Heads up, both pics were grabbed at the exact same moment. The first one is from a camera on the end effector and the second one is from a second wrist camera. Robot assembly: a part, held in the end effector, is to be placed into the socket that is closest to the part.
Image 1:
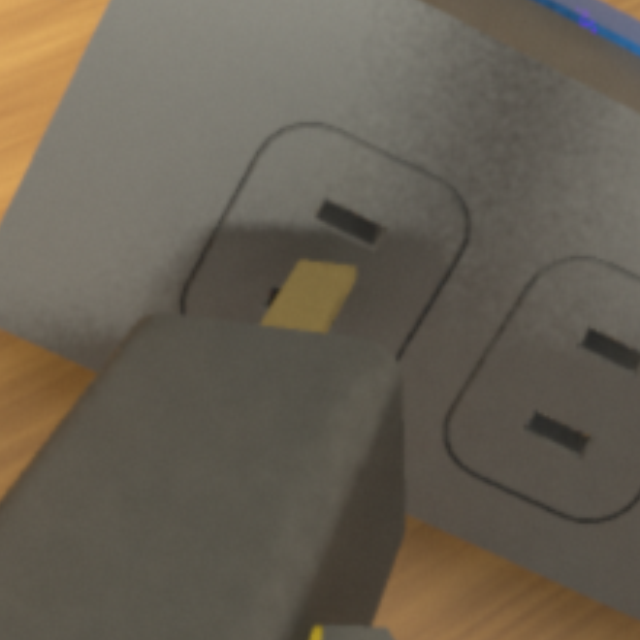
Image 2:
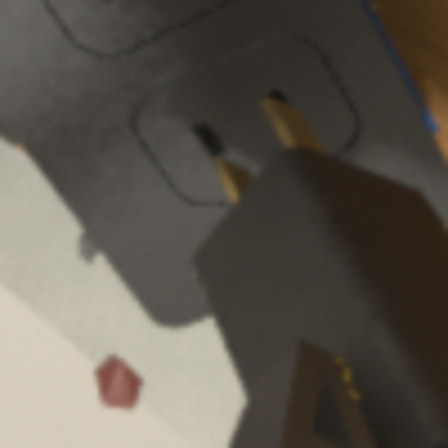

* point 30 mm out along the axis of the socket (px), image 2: [282, 263]
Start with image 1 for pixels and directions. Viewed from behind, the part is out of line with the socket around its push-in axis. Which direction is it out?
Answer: Counterclockwise
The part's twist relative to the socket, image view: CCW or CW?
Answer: CCW
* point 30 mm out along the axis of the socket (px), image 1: [291, 429]
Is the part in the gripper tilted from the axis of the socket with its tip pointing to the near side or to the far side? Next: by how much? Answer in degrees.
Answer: near side, 5 degrees
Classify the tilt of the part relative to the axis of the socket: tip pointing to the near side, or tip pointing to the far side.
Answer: near side
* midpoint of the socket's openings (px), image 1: [323, 268]
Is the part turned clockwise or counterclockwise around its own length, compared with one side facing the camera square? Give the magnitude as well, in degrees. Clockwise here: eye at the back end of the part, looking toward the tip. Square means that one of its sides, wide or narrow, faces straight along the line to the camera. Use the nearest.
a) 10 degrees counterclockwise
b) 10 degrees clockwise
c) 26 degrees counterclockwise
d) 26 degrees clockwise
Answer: c
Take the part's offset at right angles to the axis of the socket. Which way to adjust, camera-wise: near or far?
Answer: Near.
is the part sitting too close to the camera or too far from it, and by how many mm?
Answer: too far from the camera, 2.2 mm
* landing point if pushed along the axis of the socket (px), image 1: [336, 288]
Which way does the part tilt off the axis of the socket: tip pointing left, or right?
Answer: right
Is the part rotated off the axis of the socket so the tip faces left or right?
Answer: right
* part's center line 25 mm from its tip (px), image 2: [325, 261]
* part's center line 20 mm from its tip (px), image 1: [268, 434]
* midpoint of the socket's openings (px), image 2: [245, 125]
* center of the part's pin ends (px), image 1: [331, 317]
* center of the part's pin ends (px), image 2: [254, 135]
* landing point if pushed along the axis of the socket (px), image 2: [247, 110]
